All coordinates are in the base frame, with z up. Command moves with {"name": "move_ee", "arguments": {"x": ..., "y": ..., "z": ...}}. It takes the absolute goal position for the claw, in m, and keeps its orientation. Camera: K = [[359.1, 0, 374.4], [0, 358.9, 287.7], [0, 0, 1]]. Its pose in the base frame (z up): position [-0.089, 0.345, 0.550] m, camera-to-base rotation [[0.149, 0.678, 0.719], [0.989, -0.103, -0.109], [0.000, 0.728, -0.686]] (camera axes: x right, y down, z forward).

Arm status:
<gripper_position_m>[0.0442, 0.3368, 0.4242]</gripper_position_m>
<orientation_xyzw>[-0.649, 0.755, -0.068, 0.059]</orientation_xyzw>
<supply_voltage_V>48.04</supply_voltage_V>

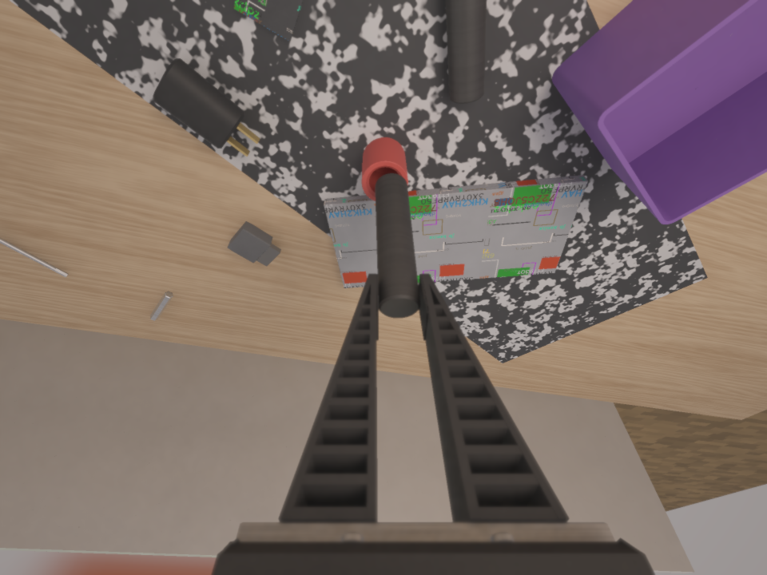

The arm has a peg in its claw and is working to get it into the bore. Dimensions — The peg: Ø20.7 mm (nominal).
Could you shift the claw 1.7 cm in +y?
{"name": "move_ee", "arguments": {"x": 0.0442, "y": 0.3538, "z": 0.4242}}
